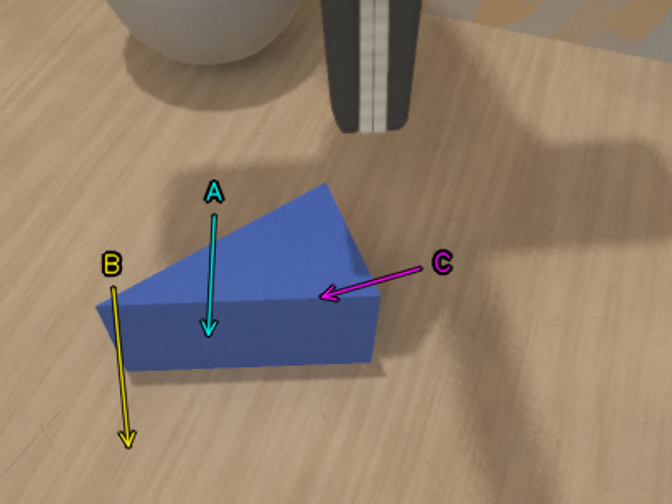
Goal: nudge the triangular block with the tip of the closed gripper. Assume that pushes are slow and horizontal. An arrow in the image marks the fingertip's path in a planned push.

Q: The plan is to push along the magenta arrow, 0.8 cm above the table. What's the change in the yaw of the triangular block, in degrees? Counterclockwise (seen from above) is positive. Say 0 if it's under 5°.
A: 0
